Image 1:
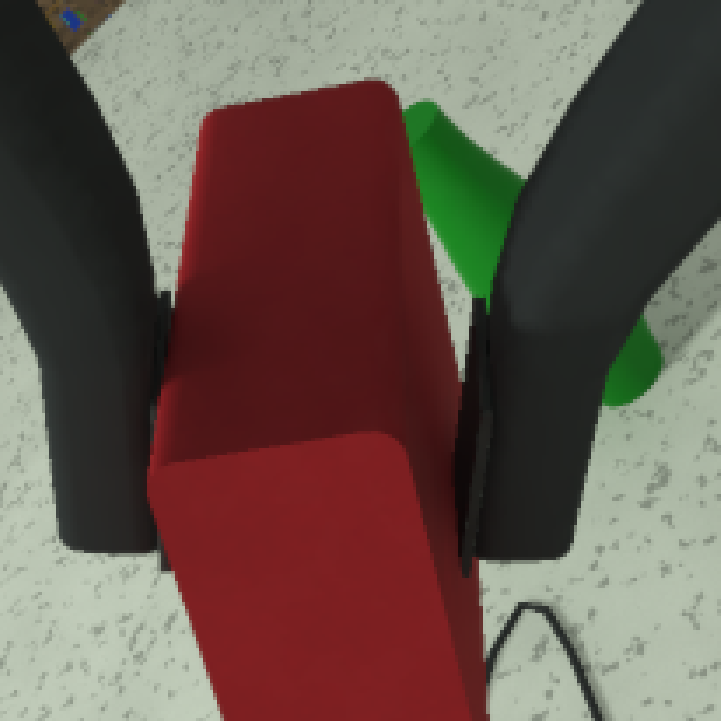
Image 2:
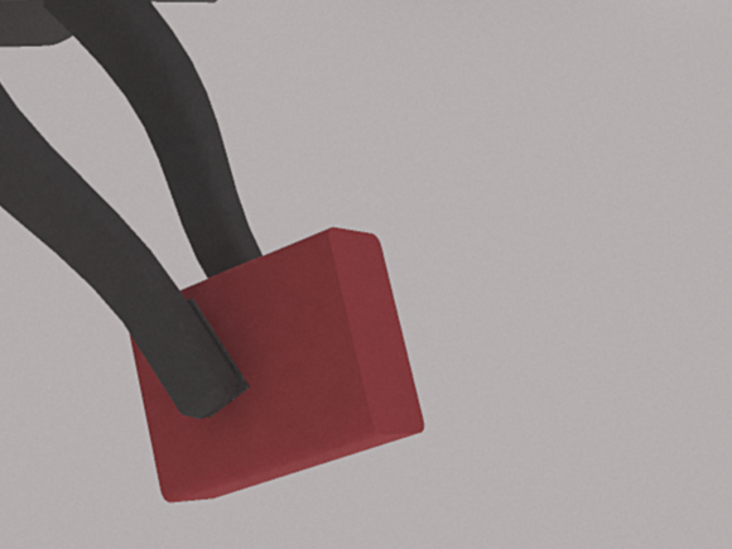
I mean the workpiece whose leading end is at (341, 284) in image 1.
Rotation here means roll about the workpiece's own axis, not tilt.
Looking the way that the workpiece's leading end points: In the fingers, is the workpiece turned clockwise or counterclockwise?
counterclockwise
